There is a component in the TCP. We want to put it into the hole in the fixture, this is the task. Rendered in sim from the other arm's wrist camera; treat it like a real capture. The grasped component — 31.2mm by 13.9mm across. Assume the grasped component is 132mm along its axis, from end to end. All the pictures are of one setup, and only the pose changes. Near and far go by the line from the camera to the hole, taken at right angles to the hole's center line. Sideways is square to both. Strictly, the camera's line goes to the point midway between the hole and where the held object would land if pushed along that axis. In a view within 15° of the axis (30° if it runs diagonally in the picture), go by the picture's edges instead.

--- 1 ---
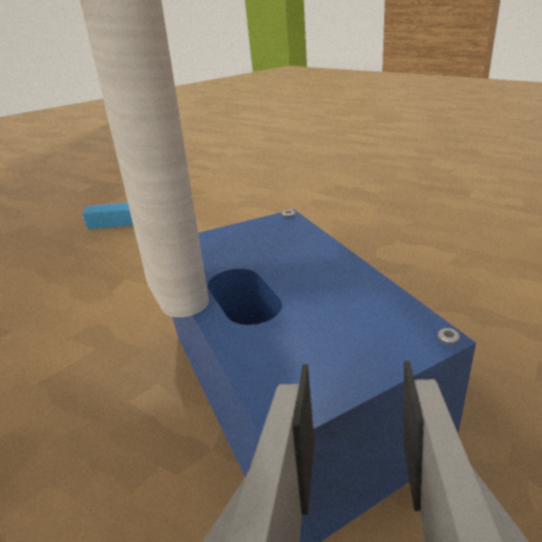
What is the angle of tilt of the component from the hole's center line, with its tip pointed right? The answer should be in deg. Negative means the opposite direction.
-2.3

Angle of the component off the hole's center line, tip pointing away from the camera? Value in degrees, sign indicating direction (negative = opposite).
-0.3

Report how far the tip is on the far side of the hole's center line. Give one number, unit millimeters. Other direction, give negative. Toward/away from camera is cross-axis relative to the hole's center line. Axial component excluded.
8.6

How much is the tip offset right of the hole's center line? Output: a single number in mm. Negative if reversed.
-20.0

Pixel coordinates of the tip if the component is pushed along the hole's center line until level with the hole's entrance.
(177, 293)

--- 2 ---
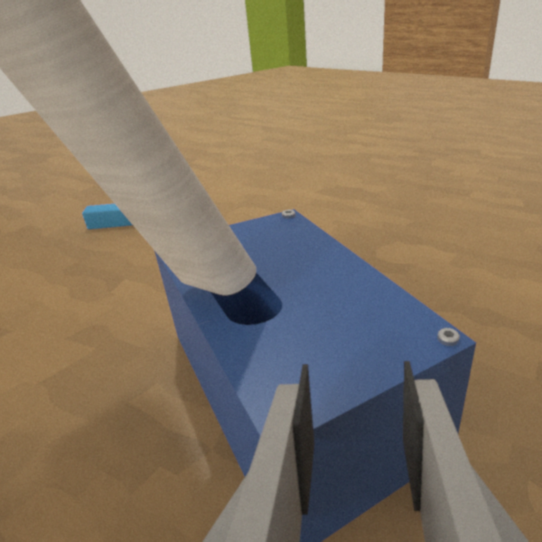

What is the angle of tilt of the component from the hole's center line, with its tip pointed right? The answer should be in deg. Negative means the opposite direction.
21.0

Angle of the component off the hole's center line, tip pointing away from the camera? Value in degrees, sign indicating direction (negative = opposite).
5.7

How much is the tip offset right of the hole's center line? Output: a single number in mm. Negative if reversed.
-7.1

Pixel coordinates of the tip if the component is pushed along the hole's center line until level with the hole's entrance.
(221, 296)

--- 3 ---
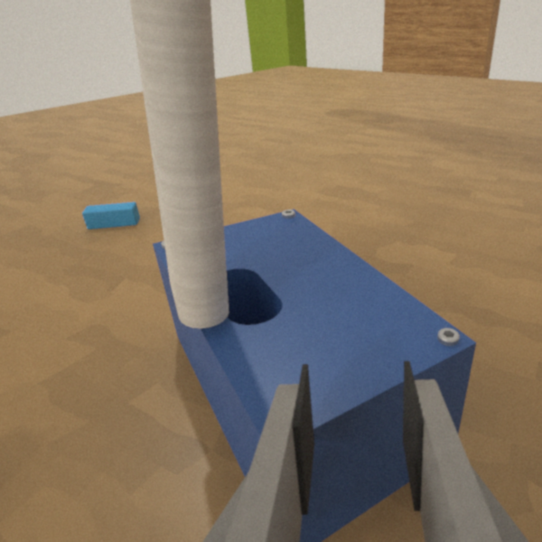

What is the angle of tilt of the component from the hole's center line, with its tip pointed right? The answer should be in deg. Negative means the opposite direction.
-5.3

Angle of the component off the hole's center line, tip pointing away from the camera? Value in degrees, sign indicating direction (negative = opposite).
2.8

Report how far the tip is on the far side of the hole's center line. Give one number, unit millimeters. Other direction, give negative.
-3.0

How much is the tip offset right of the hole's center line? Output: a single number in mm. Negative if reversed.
-13.5

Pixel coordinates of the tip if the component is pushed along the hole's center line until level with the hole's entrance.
(201, 307)

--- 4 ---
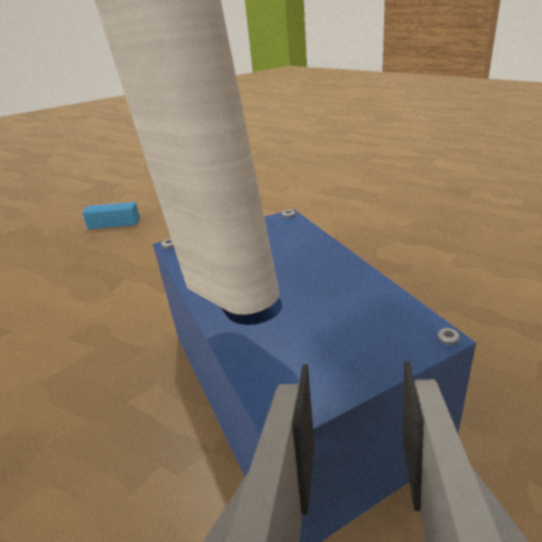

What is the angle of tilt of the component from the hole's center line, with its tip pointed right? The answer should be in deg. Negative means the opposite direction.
4.2

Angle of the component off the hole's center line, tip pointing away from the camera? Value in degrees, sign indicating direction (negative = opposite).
-3.0

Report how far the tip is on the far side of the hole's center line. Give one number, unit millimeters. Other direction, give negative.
-21.3

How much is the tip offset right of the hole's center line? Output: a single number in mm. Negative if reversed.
-3.2

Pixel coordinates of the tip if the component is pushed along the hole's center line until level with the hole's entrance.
(239, 336)

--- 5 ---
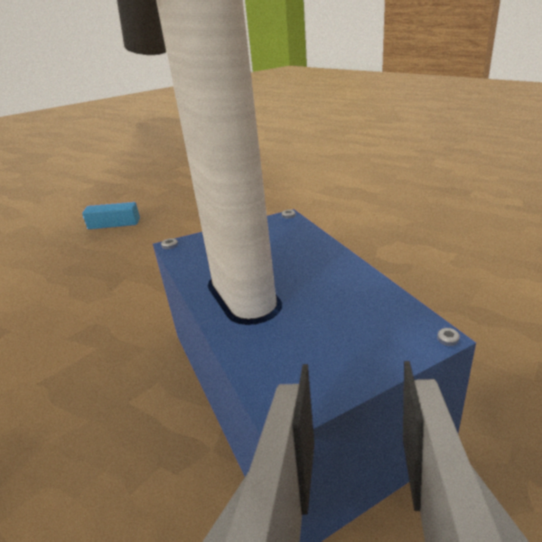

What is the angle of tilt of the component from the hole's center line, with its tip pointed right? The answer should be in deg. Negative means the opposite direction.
0.0

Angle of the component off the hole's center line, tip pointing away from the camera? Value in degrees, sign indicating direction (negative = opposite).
0.0

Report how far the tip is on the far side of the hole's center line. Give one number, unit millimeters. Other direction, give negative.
0.0

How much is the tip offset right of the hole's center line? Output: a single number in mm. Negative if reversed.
0.0

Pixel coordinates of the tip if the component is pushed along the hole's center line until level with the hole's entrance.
(243, 294)

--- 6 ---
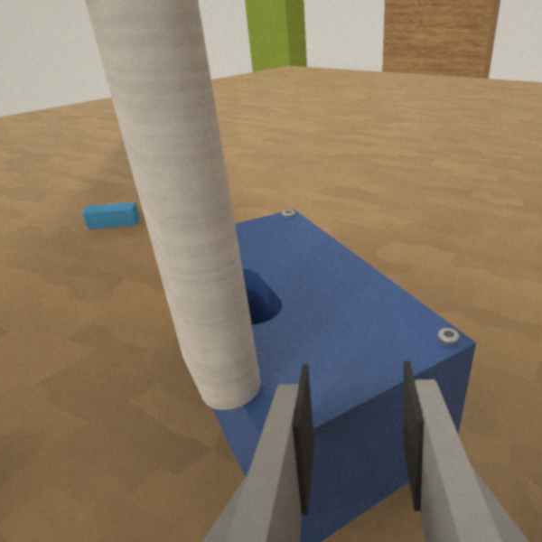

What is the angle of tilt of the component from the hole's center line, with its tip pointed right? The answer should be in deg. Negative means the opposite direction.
0.4

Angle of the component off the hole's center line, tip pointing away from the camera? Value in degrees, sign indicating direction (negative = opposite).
-1.6

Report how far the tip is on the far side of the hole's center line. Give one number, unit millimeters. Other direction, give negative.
-32.6

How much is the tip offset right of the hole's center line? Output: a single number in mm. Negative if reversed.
-10.1

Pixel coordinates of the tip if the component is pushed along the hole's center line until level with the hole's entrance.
(220, 369)

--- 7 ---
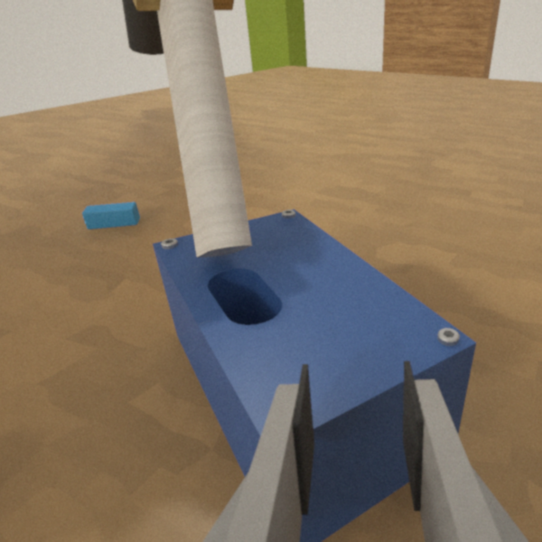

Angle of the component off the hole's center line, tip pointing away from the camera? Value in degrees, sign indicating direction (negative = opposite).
-32.4

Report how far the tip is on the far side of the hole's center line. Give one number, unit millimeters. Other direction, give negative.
14.3

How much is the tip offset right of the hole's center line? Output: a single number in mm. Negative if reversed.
-4.3

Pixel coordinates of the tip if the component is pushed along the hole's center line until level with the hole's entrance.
(227, 274)

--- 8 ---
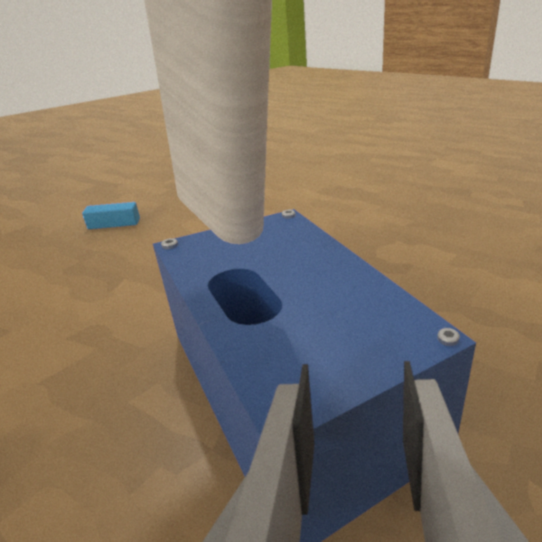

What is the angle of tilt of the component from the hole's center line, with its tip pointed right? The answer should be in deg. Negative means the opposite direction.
-4.1

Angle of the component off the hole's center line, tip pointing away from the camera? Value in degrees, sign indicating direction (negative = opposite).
22.1

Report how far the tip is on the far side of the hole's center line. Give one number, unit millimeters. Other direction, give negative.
1.9

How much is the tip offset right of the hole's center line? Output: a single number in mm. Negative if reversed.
-2.9

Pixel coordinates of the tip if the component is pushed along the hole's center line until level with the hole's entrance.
(234, 292)
